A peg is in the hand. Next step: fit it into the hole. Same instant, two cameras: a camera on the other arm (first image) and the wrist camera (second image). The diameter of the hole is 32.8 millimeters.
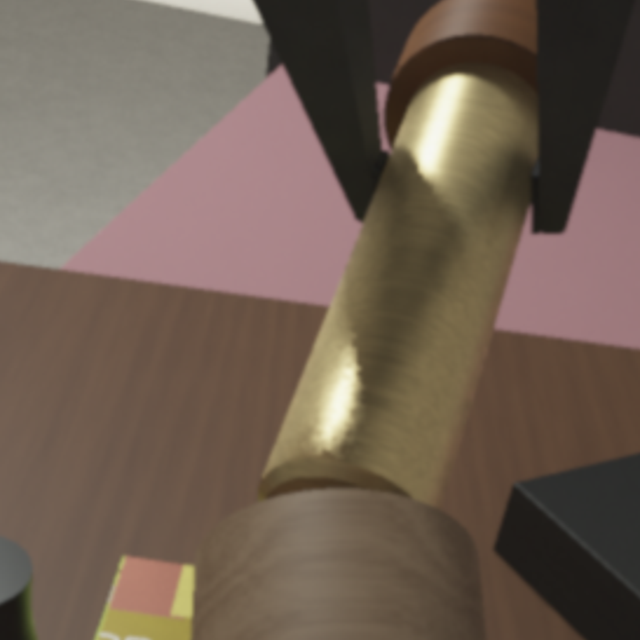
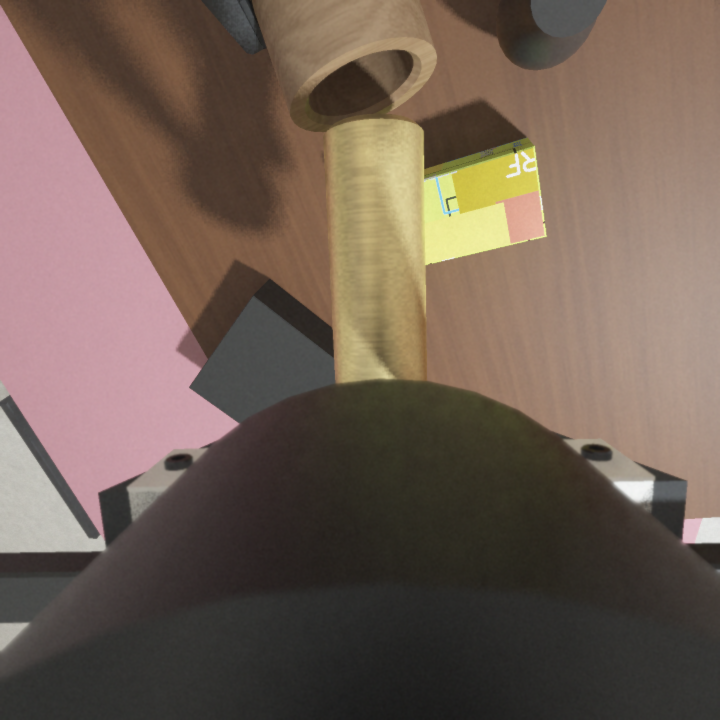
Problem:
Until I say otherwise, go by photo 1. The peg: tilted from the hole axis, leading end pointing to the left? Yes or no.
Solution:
Yes
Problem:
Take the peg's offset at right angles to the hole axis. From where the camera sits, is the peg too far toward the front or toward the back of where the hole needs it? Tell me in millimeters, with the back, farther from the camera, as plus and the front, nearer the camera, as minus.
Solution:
+3 mm
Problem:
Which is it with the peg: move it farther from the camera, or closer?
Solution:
Move it closer to the camera, 3 mm.
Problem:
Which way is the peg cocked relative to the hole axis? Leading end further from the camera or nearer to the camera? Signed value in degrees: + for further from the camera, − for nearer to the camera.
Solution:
-1
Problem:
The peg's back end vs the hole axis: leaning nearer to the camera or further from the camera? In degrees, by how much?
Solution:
Further, 1°
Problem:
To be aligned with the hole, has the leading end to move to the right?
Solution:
No
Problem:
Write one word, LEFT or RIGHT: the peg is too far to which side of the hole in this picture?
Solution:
RIGHT
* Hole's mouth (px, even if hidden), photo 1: [336, 570]
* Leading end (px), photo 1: [340, 527]
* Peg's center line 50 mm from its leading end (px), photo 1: [413, 316]
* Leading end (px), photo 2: [372, 129]
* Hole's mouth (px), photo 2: [363, 91]
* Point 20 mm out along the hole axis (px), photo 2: [384, 157]
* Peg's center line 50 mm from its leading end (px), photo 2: [378, 294]
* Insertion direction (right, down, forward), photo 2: [-0.33, -0.94, -0.08]
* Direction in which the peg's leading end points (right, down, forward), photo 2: [-0.04, -0.99, -0.17]
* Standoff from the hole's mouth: 10 mm
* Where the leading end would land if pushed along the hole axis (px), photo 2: [362, 96]
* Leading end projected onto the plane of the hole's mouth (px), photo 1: [341, 579]
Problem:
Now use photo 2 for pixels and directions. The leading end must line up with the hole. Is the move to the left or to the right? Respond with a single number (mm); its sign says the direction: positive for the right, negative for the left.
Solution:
1
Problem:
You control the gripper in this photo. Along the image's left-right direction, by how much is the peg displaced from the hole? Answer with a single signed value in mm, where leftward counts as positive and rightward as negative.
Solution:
+1 mm
